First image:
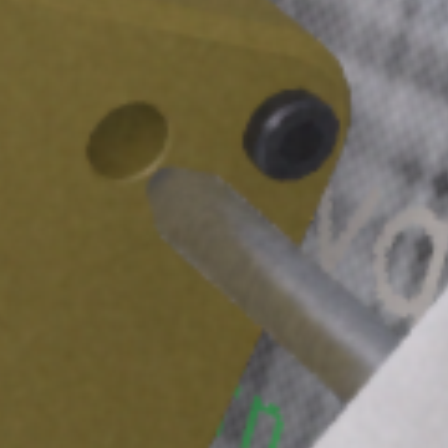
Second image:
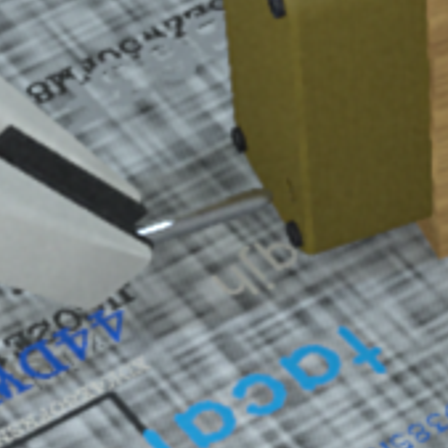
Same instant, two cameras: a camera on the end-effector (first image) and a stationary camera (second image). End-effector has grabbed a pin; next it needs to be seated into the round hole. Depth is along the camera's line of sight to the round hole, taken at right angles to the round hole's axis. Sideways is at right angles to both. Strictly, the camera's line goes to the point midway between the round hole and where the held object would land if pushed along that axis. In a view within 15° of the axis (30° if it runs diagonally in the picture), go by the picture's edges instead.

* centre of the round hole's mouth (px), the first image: [130, 143]
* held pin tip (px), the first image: [165, 184]
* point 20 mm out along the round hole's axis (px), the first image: [343, 333]
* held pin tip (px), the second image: [271, 194]
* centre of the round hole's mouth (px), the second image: [290, 190]
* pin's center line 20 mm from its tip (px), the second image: [168, 227]
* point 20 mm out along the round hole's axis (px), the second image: [188, 223]
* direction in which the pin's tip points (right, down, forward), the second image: [0.90, -0.30, 0.30]
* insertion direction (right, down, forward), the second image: [0.90, -0.30, 0.30]
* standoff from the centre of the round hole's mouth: 3.6 mm
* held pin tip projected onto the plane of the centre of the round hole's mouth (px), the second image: [289, 189]
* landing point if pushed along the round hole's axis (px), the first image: [129, 152]
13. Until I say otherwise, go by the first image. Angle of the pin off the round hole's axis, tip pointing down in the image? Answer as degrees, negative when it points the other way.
0.0
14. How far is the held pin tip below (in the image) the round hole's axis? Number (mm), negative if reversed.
0.4
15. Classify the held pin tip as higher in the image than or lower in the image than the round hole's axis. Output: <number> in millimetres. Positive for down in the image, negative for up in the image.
0.4
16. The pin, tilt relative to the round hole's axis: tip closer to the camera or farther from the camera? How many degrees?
0.0 deg
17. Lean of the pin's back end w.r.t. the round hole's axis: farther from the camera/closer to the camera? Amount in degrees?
0.0 deg
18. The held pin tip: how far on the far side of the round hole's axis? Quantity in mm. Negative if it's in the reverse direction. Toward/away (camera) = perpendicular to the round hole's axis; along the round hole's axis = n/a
0.4
